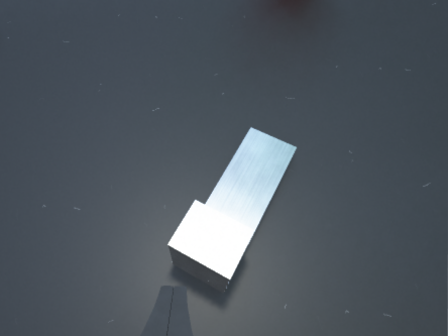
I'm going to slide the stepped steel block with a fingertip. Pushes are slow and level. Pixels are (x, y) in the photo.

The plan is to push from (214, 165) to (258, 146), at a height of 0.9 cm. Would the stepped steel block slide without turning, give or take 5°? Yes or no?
No
